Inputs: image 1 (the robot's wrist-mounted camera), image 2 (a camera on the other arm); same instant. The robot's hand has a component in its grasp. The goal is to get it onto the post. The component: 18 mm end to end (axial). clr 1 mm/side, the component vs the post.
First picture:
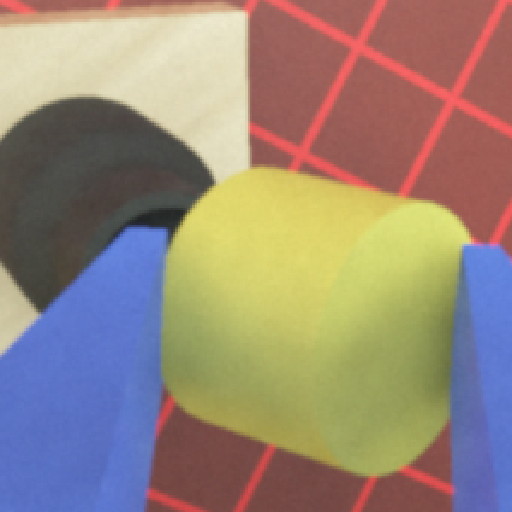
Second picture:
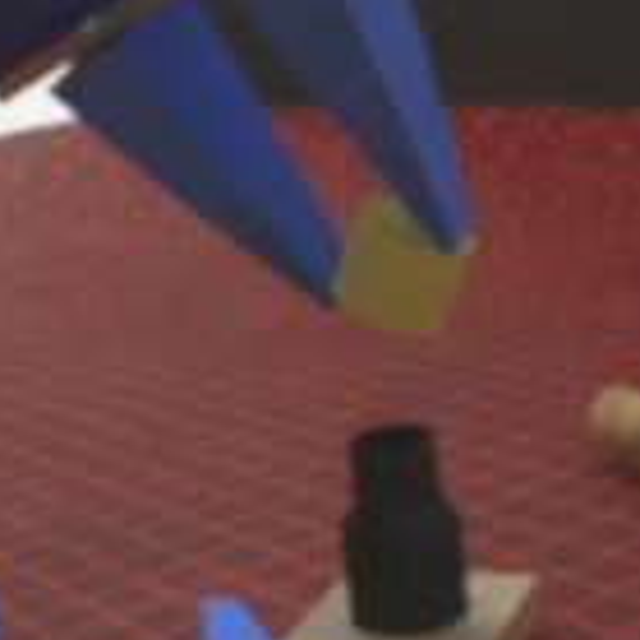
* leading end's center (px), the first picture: (243, 293)
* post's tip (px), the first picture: (165, 276)
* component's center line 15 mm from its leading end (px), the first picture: (374, 330)
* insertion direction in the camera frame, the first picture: [-0.40, -0.13, 0.91]
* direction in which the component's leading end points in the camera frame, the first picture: [-0.80, -0.12, 0.59]
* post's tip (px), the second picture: (390, 436)
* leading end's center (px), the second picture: (386, 306)
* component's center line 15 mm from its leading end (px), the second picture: (413, 239)
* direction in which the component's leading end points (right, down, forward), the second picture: [-0.29, 0.83, 0.49]
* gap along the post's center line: 25.1 mm
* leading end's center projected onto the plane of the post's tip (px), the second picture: (400, 428)
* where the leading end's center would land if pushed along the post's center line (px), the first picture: (168, 228)

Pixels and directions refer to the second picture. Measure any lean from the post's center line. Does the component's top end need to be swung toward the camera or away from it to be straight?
The top end needs to be swung away from the camera.

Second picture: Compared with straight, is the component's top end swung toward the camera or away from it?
The top end is swung toward the camera.

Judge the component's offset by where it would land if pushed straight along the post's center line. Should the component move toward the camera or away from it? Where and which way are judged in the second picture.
toward

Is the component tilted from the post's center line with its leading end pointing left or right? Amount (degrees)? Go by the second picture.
left, 26°

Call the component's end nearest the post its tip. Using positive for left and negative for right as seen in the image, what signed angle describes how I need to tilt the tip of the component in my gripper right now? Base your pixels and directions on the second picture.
-26°
